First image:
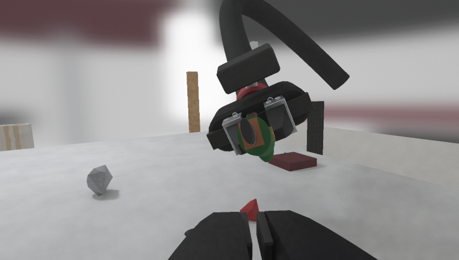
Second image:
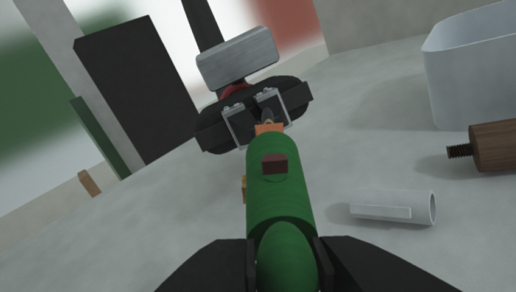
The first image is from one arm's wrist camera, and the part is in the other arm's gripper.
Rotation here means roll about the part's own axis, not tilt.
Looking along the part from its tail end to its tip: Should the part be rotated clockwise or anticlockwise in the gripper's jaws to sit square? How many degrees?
Clockwise, 5 degrees
